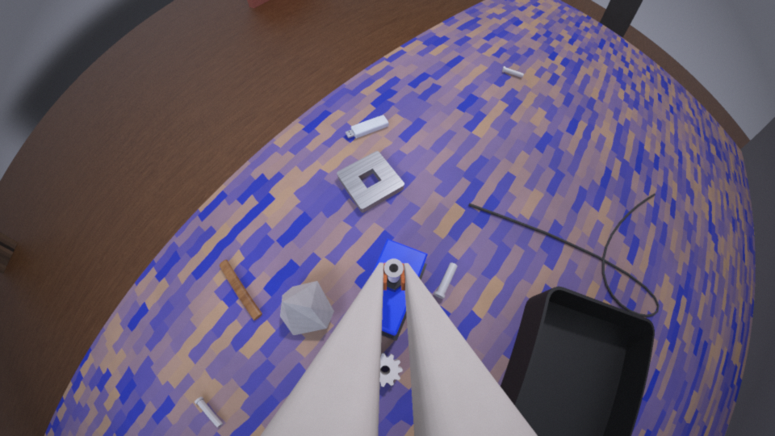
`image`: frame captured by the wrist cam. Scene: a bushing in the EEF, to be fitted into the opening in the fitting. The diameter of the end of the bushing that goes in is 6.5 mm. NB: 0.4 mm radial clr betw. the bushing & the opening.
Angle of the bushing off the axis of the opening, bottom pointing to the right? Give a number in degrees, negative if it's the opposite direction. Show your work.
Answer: Bottom at (393, 276)
20 mm back along its center line: (393, 270)
If it were straight, that would be at (395, 267)
The difference has a component of 1.3 px to the left
At about 2.07 px/mm, that's 1.3 / 2.07 = 0.6 mm
Its tail end leans asin(0.6 / 20) = 2° that way, so its bottom points to the right
So: +2
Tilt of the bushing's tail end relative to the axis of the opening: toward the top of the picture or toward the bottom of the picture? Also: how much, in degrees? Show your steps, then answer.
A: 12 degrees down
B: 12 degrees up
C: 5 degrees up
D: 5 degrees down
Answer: Bottom at (393, 276)
20 mm back along its center line: (393, 270)
If it were straight, that would be at (395, 267)
The difference has a component of 3.4 px toward the bottom of the picture
At about 2.0 px/mm, that's 3.4 / 2.0 = 1.7 mm
Its tail end leans asin(1.7 / 20) = 5° that way, so its bottom points toward the top of the picture
So: D
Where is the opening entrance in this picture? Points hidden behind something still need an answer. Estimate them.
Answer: (393, 277)
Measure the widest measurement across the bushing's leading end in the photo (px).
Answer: 12 px
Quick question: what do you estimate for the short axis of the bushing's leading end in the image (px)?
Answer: 12 px
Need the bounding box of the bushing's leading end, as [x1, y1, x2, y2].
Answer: [387, 270, 399, 282]
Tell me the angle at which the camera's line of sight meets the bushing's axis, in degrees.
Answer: 8 degrees
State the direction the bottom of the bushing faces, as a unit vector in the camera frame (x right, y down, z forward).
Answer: [0.03, 0.33, 0.94]
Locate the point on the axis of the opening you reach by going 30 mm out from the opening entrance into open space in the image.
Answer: (395, 262)
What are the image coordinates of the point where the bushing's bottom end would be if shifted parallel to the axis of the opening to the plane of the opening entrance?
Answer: (393, 278)
